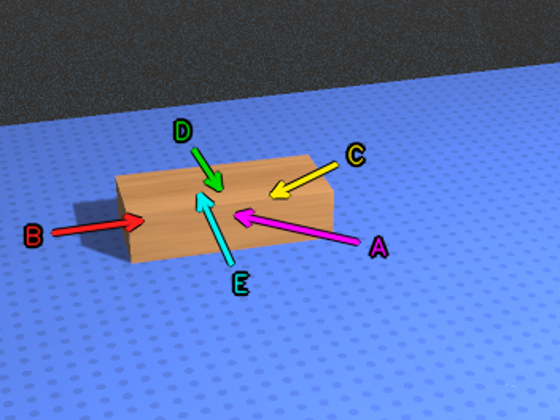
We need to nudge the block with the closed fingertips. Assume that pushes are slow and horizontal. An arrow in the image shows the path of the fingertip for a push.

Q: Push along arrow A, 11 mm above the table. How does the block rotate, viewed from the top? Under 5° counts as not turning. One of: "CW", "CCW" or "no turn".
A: CCW
